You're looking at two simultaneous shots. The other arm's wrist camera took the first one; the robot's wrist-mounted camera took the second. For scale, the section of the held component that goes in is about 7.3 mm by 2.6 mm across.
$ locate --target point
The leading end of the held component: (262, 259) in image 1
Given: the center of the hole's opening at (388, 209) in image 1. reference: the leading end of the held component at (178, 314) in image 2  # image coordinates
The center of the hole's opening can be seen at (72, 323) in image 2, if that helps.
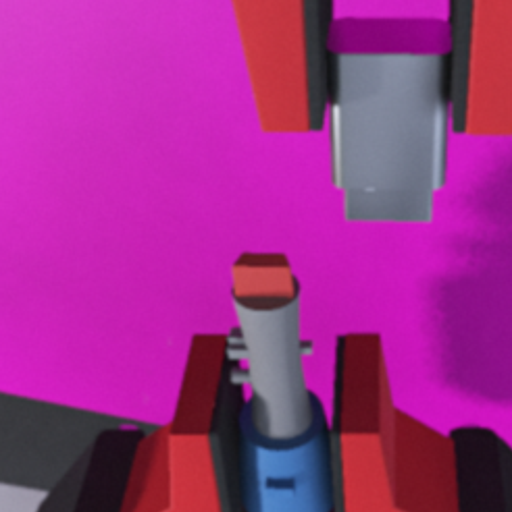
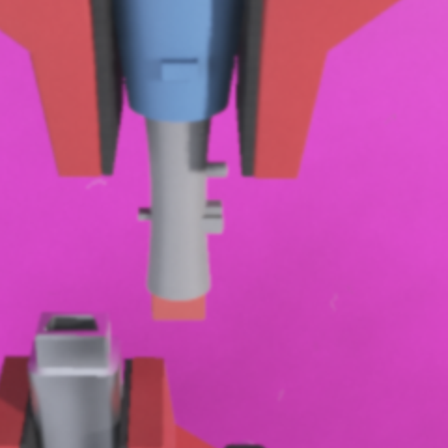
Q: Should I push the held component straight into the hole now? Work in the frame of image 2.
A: No. Swing the held component's back end 4.8 degrees closer to the camera, pivoting on its tip. Shift the held component 15 mm left and 5 mm farther from the camera. Then slide it straight in.

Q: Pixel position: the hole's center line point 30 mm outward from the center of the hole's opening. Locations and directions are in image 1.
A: (387, 377)

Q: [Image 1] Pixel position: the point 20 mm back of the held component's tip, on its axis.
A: (275, 362)

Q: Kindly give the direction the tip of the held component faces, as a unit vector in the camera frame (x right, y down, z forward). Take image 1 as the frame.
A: [-0.01, -0.79, -0.62]

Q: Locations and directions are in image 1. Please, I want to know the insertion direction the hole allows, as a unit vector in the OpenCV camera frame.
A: [0.00, -0.83, -0.55]

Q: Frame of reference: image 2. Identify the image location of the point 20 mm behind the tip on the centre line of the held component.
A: (178, 189)

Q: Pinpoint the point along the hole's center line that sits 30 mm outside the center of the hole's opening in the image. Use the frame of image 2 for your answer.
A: (58, 149)

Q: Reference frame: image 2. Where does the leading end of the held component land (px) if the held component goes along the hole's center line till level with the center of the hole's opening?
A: (177, 342)

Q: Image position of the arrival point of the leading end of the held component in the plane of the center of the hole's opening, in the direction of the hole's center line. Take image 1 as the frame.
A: (259, 225)
